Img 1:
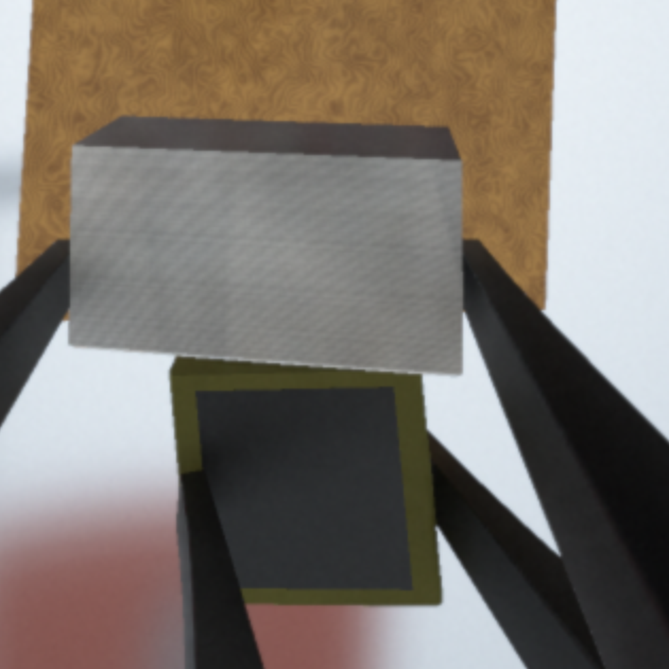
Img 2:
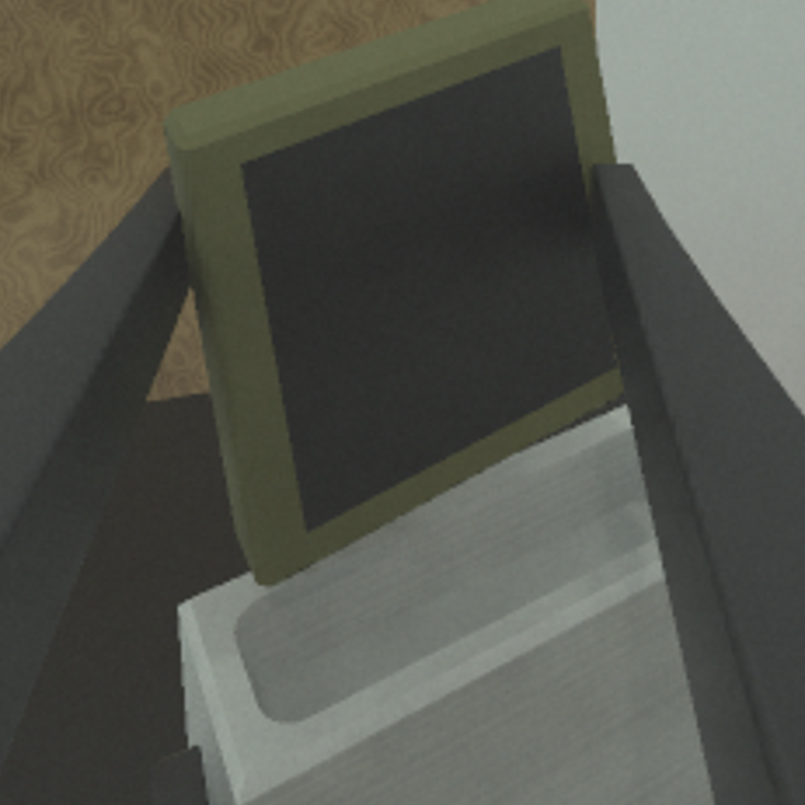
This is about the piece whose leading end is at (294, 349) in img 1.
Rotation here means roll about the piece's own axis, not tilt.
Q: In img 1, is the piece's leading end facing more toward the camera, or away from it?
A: Toward

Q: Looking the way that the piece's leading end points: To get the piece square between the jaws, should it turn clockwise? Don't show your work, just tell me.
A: Yes
